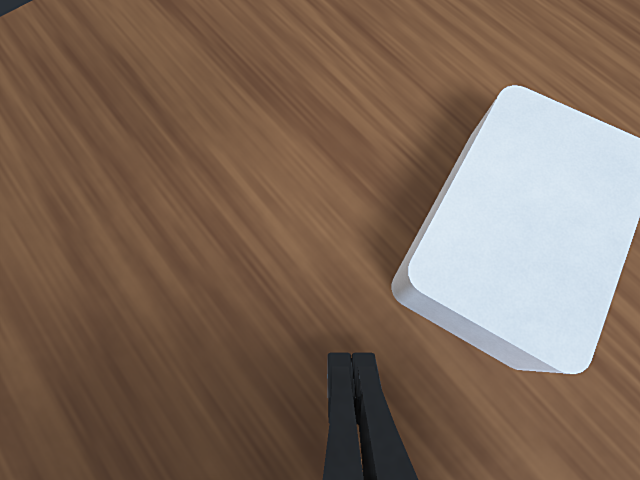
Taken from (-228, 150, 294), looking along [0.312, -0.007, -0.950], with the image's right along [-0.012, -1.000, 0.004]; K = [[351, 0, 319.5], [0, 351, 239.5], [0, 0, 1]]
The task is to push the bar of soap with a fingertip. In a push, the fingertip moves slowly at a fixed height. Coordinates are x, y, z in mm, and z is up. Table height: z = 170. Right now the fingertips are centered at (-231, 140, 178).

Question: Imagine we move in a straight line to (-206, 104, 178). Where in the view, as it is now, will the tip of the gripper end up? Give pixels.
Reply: (453, 281)

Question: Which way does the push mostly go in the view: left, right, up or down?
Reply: right

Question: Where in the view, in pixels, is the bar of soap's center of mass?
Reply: (518, 224)

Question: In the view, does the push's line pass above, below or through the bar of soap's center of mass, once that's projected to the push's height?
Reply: Through it

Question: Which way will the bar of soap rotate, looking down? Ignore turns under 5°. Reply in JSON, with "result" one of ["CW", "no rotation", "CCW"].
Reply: {"result": "no rotation"}

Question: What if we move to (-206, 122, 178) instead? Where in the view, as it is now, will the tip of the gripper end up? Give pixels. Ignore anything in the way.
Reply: (400, 283)

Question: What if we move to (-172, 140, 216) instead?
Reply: (354, 128)

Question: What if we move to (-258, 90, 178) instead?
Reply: (524, 459)
